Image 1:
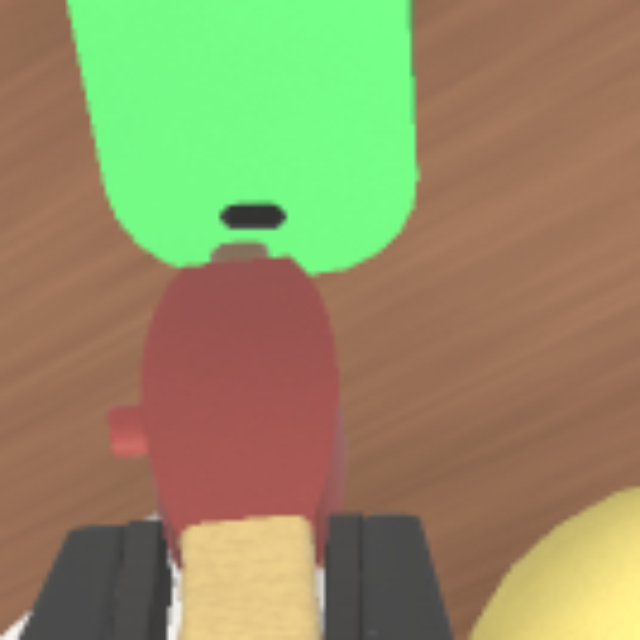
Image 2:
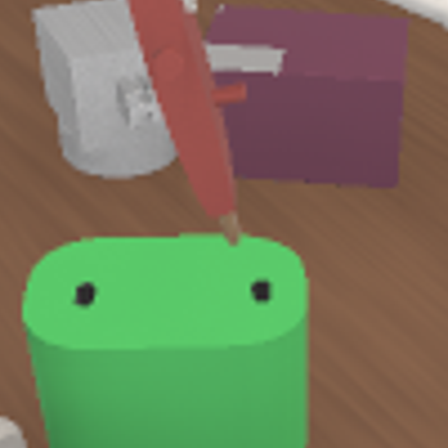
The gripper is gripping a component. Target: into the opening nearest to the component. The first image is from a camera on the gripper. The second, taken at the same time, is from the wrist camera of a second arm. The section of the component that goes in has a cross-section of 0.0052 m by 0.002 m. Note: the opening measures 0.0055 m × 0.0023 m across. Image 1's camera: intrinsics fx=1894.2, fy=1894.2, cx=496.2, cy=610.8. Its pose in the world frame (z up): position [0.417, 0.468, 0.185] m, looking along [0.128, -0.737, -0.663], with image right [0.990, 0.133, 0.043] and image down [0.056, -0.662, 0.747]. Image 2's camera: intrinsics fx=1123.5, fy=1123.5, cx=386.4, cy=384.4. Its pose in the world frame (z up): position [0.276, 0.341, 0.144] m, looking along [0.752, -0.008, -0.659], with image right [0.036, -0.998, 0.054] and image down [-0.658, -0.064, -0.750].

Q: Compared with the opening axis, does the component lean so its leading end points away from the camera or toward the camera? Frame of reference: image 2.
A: toward
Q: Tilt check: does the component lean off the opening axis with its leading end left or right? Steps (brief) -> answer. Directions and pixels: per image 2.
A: Leading end at (234, 238)
30 mm back along its center line: (172, 43)
If it were straight, that would be at (225, 45)
The difference has a component of 53.6 px left
At about 7.74 px/mm, that's 53.6 / 7.74 = 6.9 mm
Its tail end leans asin(6.9 / 30) = 13° that way, so its leading end points right
Final answer: right
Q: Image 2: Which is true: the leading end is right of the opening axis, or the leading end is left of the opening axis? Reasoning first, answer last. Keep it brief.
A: Leading end at (234, 238), opening at (261, 291)
Gap along the axis ≈ 10.0 mm
Pushed straight in, it lands at (236, 292)
Its miss has a component of 25.1 px left
Scale that way ≈ 6.55 px/mm
Offset = 25.1 / 6.55 = 3.8 mm
Final answer: left
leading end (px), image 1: (239, 250)
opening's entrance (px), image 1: (253, 216)
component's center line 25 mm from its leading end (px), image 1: (243, 383)
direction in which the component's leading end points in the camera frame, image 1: [-0.12, -0.57, 0.81]
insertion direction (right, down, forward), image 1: [-0.04, -0.75, 0.66]
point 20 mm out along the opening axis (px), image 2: (258, 177)
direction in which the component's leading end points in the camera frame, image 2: [0.19, 0.77, 0.60]
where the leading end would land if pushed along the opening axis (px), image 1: (244, 182)
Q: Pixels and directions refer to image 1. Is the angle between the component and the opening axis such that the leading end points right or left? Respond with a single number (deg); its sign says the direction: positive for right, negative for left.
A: -2
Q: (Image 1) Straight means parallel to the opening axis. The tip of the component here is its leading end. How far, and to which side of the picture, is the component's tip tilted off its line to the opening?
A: 2° to the left
